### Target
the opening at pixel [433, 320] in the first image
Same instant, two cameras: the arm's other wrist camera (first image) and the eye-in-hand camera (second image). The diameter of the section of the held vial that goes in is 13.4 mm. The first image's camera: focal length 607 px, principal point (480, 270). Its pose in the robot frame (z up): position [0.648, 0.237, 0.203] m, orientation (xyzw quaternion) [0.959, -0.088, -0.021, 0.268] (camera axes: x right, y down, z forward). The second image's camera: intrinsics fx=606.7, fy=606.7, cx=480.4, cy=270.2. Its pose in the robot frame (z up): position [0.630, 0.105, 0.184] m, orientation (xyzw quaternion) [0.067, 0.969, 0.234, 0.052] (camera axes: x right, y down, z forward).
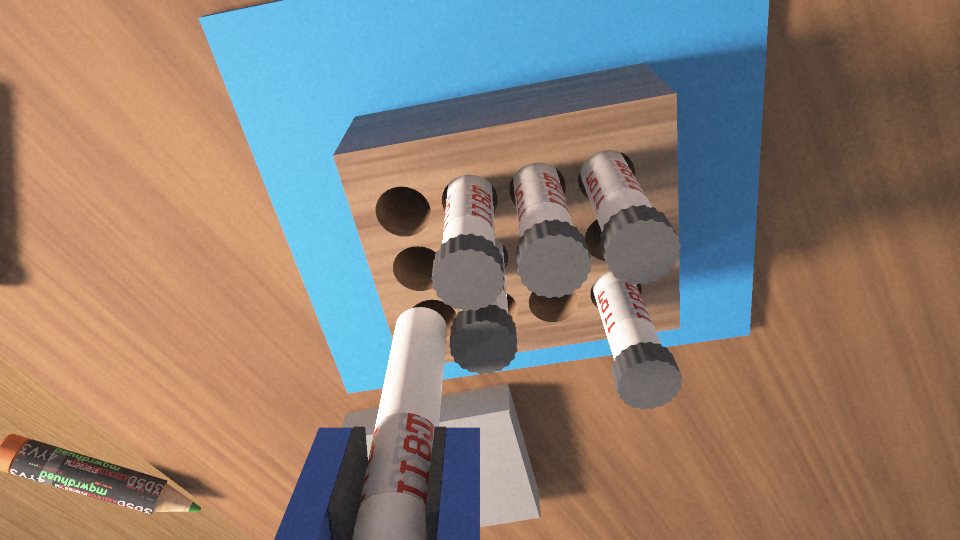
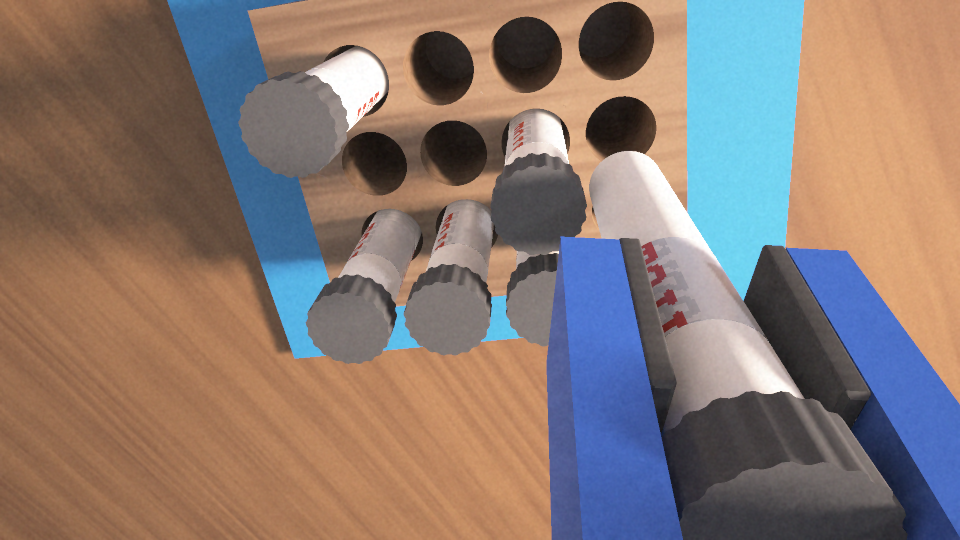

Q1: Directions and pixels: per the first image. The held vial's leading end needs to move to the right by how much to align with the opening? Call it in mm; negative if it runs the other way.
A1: 3.1
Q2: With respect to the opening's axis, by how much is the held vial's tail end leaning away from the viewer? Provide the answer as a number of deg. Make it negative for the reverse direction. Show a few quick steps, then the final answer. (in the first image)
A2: Tip at (421, 325)
50 mm back along its center line: (400, 479)
If it were straight, that would be at (402, 479)
The difference has a component of 0.2 px toward the viewer
At about 3.49 px/mm, that's 0.2 / 3.49 = 0.1 mm
Its tail end leans asin(0.1 / 50) = 0° that way
Answer: 0
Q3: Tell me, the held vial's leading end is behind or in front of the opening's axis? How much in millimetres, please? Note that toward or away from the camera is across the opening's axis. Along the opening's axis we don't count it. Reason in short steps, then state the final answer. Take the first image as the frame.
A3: Tip at (421, 325), opening at (433, 320)
Gap along the axis ≈ 32.1 mm
Pushed straight in, it lands at (429, 264)
Its miss has a component of 55.4 px toward the viewer
Scale that way ≈ 2.62 px/mm
Offset = 55.4 / 2.62 = 21.1 mm
Answer: in front, 21.1 mm
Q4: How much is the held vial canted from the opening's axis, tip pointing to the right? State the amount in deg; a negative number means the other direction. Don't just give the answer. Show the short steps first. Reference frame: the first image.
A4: Tip at (421, 325)
50 mm back along its center line: (400, 479)
If it were straight, that would be at (402, 479)
The difference has a component of 2.1 px to the left
At about 5.19 px/mm, that's 2.1 / 5.19 = 0.4 mm
Its tail end leans asin(0.4 / 50) = 0° that way
Answer: 0
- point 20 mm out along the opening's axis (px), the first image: (429, 359)
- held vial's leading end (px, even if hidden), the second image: (624, 184)
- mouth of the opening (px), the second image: (616, 42)
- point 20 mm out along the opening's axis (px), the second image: (629, 55)
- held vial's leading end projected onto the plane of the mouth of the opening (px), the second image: (605, 138)
